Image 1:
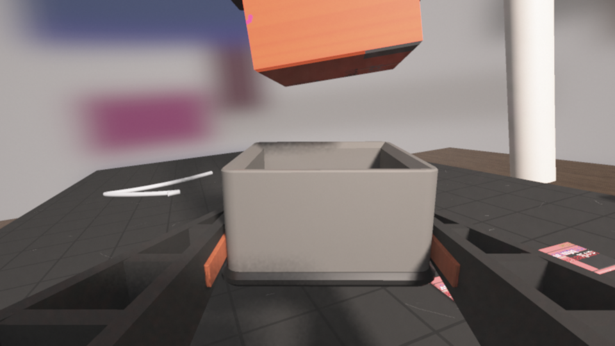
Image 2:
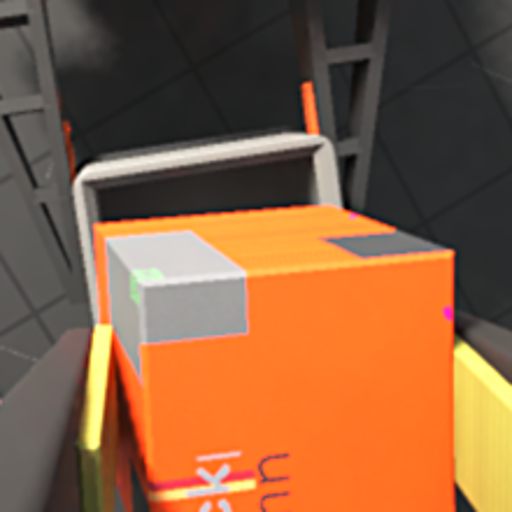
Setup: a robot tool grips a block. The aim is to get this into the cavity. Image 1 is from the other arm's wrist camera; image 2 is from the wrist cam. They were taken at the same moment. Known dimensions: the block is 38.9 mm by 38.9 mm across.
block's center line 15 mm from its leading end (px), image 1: (330, 15)
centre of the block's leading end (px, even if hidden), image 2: (218, 331)
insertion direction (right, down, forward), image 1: [0.00, 0.97, 0.23]

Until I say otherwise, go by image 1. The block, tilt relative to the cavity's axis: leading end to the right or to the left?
right

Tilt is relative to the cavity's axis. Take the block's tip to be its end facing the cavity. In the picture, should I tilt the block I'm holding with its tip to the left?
Yes

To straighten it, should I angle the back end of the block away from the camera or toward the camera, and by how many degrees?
Toward the camera, 3 degrees

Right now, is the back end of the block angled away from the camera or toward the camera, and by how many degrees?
Away from the camera, 3 degrees
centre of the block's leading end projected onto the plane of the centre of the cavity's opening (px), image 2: (205, 302)

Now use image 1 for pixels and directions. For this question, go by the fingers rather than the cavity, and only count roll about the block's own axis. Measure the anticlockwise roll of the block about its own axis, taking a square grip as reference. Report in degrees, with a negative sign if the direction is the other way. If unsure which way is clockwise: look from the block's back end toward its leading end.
0
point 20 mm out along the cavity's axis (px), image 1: (325, 82)
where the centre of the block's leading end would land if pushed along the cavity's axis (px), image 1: (336, 150)

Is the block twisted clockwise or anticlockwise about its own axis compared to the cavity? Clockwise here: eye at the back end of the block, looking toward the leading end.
clockwise
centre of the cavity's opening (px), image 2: (221, 282)
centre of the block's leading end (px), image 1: (337, 70)

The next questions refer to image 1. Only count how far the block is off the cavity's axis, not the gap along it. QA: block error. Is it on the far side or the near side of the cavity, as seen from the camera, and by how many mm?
Far side, 3.5 mm

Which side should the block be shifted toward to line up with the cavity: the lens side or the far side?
the lens side
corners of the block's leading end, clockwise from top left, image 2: (98, 227), (325, 209), (330, 427), (111, 455)
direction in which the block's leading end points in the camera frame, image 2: [-0.17, -0.12, 0.98]
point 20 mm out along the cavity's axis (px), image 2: (234, 304)
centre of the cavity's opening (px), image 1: (324, 152)
